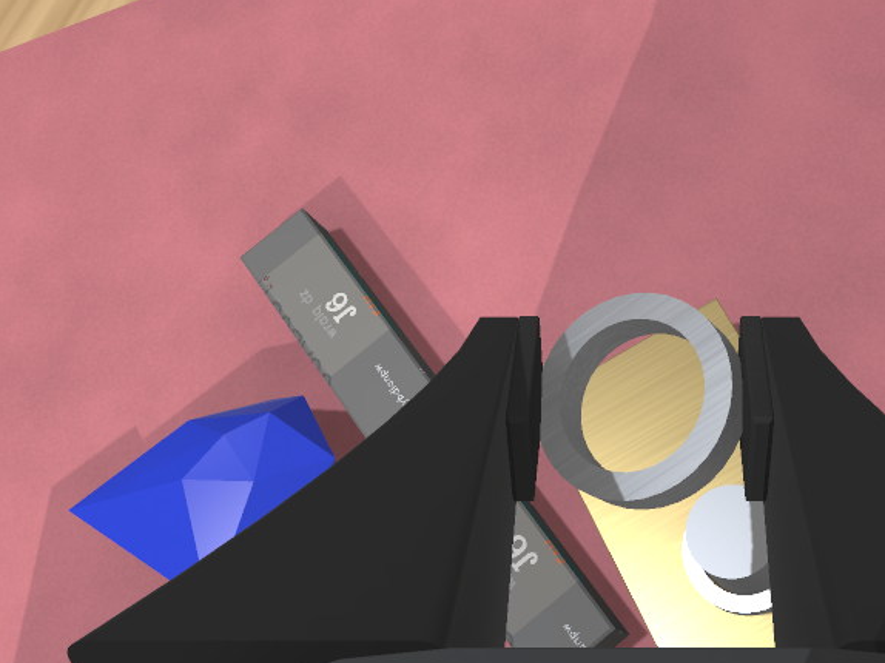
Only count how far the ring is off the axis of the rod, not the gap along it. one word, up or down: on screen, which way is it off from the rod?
up
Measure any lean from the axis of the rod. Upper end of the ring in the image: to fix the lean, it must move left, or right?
right
